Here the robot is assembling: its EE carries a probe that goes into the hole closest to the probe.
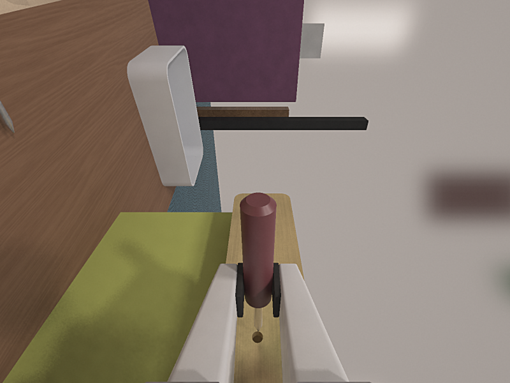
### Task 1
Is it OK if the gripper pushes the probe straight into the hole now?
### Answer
Yes. It's lined up and straight, so push it straight in.
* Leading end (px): [258, 330]
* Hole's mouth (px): [257, 337]
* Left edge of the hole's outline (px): [251, 337]
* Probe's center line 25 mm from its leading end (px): [258, 302]
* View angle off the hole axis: 25°
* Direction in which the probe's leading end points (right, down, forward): [0.00, 0.82, 0.58]
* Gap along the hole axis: 6.2 mm
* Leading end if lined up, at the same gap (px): [257, 330]
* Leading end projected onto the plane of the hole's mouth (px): [258, 336]
